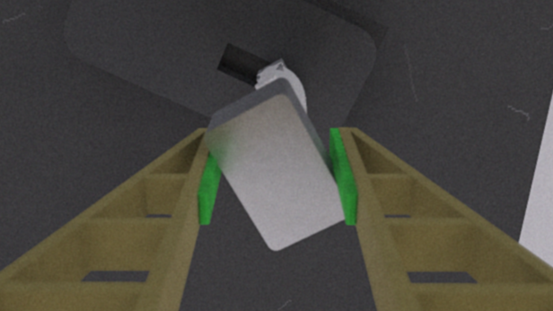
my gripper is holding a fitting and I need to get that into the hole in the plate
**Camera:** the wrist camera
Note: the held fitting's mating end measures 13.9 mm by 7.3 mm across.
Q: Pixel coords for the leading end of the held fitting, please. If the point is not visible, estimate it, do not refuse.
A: [281, 85]

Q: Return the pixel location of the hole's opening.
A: [246, 67]

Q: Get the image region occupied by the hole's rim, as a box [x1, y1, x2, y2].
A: [216, 42, 276, 91]

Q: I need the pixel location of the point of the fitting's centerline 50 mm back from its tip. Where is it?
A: [279, 140]

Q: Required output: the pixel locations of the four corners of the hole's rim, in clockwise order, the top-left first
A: [228, 42], [276, 65], [263, 91], [216, 69]

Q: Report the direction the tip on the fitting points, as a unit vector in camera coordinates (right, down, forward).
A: [0.04, -0.39, 0.92]

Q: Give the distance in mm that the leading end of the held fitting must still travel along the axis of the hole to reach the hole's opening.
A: Hard to tell when looking along the axis: about 0 to 6 mm. A side view would help.

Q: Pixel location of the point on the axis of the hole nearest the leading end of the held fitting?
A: [245, 69]

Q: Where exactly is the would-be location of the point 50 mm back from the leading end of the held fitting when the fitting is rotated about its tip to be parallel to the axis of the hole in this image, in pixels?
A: [281, 139]

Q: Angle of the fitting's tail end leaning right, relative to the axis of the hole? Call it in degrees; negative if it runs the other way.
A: 0

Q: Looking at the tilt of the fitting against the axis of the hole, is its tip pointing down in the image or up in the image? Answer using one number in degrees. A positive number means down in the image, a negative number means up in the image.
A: 0

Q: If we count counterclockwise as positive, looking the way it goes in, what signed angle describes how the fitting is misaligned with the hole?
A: -36°

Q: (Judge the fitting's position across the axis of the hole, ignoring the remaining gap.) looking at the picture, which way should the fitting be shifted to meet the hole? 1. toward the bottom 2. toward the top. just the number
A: 2

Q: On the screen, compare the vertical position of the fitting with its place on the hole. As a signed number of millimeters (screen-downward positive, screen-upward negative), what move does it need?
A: -4.6 mm

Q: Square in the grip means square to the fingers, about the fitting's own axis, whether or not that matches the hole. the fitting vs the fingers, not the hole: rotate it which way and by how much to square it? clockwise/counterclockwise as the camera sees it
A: clockwise, 29°

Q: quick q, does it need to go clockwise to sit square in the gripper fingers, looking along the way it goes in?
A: yes

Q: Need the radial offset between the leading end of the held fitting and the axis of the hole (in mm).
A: 11.2 mm
